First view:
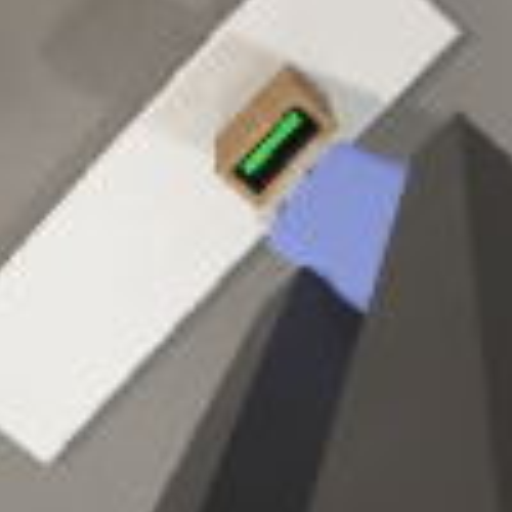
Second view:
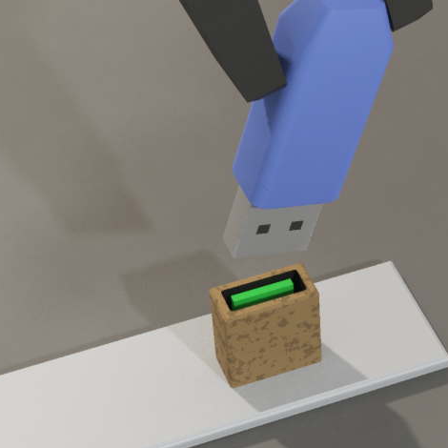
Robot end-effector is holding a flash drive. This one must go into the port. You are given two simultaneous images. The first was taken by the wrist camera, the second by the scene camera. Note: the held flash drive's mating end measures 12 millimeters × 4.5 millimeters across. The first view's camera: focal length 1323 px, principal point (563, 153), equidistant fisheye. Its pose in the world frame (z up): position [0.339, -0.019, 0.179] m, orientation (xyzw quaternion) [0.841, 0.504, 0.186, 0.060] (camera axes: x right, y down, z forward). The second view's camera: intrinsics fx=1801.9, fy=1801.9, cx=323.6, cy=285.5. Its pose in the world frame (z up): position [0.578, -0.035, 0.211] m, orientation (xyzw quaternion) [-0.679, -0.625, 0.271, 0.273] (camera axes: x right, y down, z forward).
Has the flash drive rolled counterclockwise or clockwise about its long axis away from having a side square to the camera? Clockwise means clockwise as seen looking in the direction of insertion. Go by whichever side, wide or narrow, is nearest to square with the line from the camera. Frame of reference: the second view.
Counterclockwise
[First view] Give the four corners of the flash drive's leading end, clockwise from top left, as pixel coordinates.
(311, 141), (338, 163), (279, 244), (251, 222)
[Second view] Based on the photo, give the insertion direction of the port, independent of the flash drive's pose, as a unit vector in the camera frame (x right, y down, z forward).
[0.03, 0.71, 0.70]
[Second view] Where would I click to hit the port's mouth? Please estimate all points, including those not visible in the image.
(263, 290)
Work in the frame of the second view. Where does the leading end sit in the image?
(264, 244)
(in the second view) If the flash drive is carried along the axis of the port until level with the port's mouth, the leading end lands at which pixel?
(268, 301)
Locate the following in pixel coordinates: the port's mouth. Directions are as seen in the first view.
(276, 149)
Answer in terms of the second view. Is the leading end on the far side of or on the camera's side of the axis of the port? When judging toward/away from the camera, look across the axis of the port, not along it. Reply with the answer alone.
Camera's side
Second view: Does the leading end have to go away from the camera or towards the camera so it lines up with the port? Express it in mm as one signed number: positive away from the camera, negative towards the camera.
2
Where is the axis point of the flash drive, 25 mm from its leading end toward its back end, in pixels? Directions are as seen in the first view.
(372, 233)
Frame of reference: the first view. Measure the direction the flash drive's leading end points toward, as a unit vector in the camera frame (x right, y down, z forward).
[-0.50, -0.14, 0.86]
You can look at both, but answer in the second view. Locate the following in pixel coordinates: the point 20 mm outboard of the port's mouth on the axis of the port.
(256, 191)
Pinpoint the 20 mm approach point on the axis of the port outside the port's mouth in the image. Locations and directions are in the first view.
(285, 200)
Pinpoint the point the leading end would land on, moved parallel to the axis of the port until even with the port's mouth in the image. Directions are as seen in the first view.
(289, 163)
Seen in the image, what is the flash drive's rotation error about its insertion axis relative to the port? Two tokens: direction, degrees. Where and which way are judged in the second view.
anticlockwise 2.9
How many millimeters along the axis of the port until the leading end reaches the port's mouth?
12 mm
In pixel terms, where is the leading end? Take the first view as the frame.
(295, 192)
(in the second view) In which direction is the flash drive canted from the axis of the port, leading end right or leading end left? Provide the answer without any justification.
Left
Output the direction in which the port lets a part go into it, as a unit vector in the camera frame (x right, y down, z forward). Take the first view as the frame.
[-0.25, -0.29, 0.92]
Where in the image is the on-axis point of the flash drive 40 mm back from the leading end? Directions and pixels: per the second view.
(337, 28)
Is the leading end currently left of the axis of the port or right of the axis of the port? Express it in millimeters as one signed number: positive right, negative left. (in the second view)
1
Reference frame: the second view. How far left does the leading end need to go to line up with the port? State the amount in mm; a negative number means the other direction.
1
